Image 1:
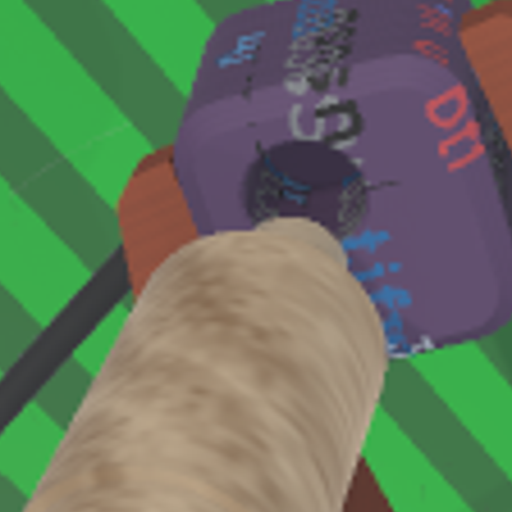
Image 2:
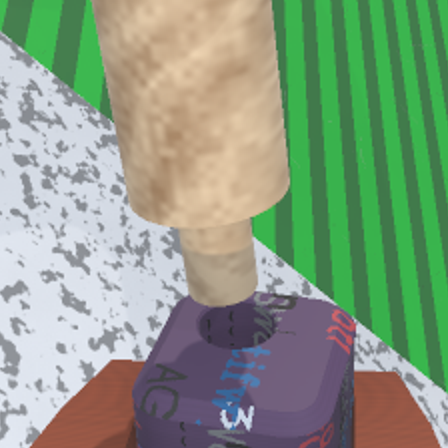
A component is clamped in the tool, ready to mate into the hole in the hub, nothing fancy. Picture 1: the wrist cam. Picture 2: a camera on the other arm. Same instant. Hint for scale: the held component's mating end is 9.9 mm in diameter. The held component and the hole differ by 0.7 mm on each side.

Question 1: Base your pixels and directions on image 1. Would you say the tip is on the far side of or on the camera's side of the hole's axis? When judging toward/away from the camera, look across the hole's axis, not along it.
Far side
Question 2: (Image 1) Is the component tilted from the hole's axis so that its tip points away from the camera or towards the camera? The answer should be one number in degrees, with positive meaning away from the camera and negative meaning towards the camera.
-1.1
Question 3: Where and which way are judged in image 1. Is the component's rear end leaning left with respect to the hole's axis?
Yes
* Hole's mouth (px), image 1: [304, 198]
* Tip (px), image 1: [294, 264]
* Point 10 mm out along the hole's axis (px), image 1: [295, 246]
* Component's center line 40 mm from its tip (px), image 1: [194, 496]
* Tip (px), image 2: [223, 287]
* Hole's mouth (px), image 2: [237, 323]
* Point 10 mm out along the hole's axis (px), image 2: [235, 266]
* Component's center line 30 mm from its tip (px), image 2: [194, 87]
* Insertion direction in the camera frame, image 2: [-0.02, 0.84, 0.54]
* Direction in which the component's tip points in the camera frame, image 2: [0.08, 0.87, 0.49]
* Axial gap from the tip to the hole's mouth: 0.008 m
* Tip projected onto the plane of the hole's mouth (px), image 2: [225, 332]
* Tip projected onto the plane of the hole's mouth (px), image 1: [301, 226]
